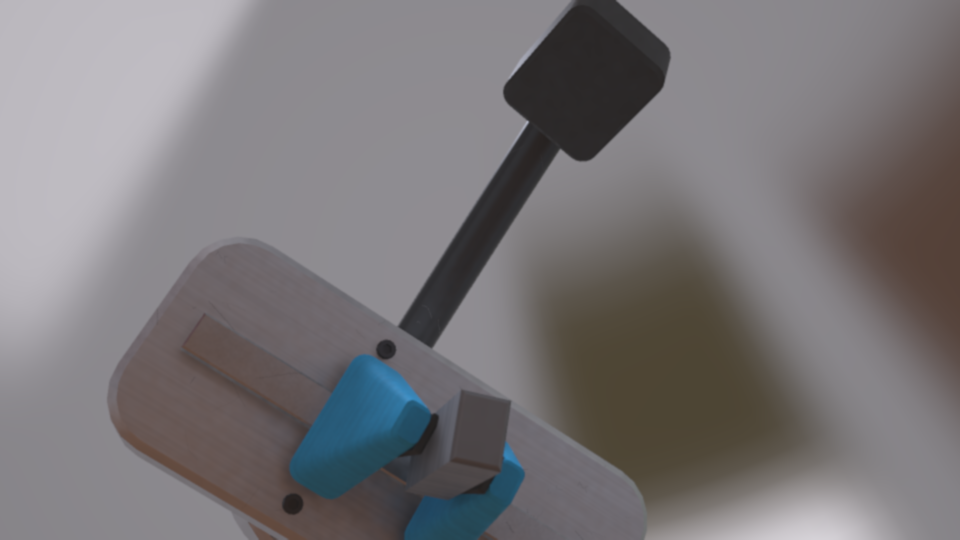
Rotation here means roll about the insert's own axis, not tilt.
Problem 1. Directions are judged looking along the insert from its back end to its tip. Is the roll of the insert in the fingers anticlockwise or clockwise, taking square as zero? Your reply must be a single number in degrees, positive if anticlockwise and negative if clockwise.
-18
